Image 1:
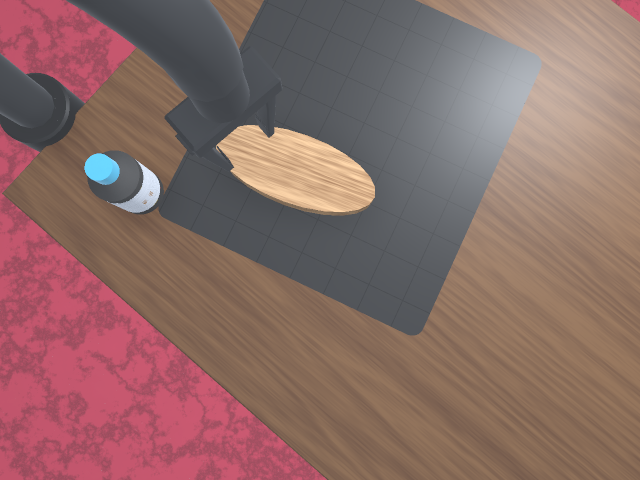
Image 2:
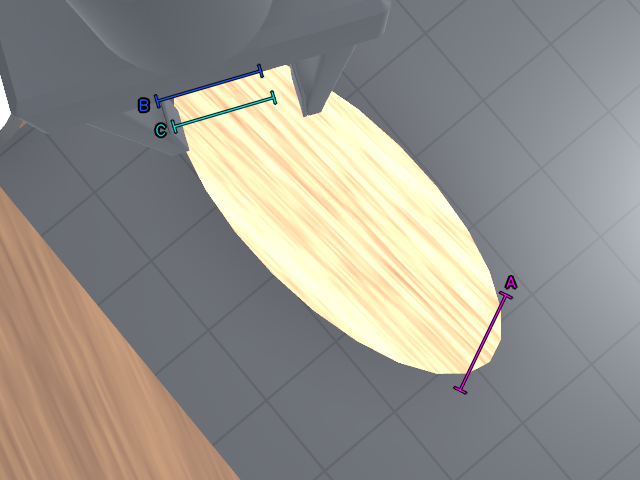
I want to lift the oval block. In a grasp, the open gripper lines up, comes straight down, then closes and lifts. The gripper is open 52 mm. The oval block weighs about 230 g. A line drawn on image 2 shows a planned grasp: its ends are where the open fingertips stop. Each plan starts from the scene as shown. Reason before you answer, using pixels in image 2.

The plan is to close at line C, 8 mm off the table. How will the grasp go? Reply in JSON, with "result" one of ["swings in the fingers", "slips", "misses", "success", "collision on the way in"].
Open fingertips: (174, 126) and (273, 97)
Way in: a finger hits the oval block at (268, 68).
Answer: {"result": "collision on the way in"}

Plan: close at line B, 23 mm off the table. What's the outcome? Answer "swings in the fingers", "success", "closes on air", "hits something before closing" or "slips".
Open fingertips: (157, 101) and (260, 70)
Way in: a finger hits the oval block at (256, 54).
Answer: hits something before closing
